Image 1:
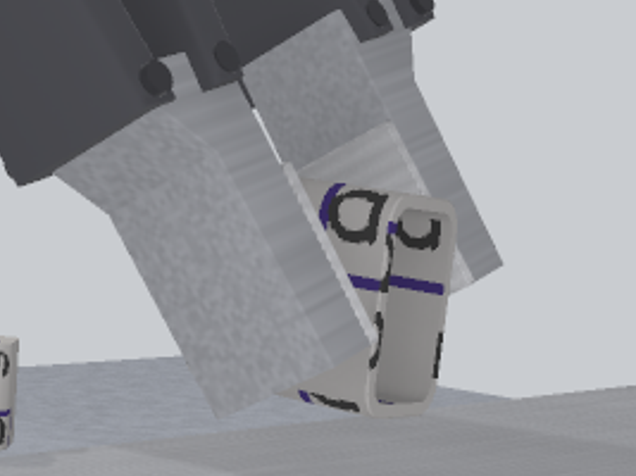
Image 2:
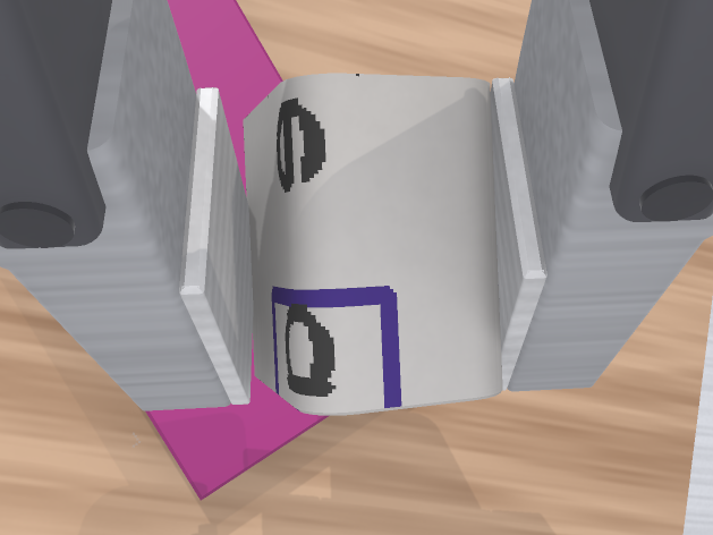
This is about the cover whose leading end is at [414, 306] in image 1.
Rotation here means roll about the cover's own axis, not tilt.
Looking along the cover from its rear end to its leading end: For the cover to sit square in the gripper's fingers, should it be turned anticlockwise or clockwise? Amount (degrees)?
clockwise, 17 degrees

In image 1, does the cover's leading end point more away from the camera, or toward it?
toward
